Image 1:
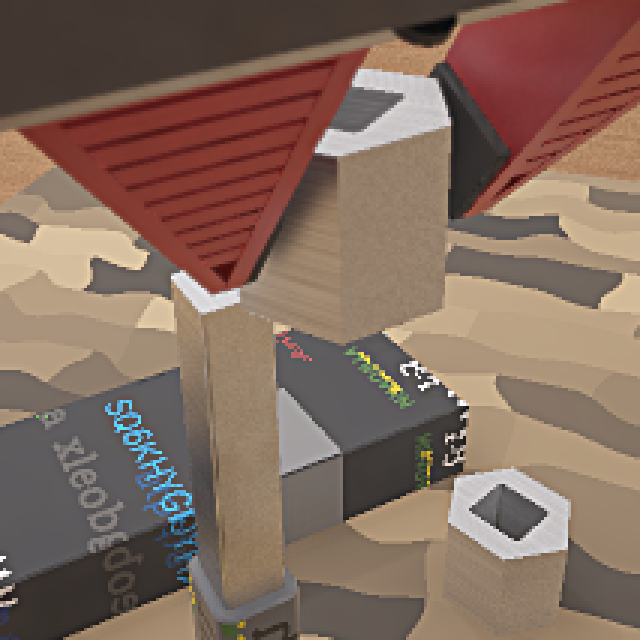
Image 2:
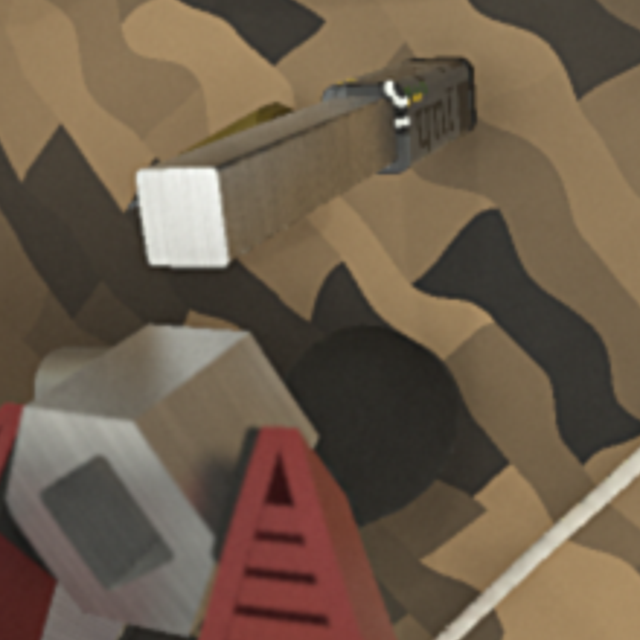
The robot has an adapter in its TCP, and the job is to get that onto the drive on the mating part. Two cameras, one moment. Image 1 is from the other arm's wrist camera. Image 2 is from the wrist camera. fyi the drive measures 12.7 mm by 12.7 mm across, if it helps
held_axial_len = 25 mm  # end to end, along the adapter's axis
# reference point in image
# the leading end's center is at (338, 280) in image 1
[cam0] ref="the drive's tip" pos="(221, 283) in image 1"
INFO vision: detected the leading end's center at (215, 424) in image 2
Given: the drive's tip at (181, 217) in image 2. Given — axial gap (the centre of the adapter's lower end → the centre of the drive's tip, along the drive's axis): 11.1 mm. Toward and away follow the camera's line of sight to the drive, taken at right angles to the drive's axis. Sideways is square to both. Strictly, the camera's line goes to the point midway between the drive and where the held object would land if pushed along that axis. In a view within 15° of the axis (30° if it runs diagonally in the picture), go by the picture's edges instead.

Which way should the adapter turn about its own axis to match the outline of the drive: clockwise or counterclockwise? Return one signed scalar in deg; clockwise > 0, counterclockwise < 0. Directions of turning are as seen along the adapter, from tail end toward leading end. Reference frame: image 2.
29

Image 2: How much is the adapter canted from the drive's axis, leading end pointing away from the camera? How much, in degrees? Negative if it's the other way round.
-1

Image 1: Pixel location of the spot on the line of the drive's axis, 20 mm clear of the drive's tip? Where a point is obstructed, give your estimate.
(212, 170)

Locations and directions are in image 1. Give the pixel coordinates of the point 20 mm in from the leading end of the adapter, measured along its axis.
(335, 145)

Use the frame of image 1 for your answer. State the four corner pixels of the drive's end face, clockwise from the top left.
(169, 276), (238, 255), (275, 291), (201, 314)

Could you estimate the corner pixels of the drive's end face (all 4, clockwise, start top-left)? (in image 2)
(135, 170), (215, 167), (228, 266), (149, 265)

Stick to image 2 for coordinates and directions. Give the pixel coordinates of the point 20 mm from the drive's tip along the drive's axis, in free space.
(93, 262)

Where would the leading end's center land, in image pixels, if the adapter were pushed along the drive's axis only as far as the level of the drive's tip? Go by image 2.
(253, 389)

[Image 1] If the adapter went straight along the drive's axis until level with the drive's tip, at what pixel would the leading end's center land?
(338, 346)
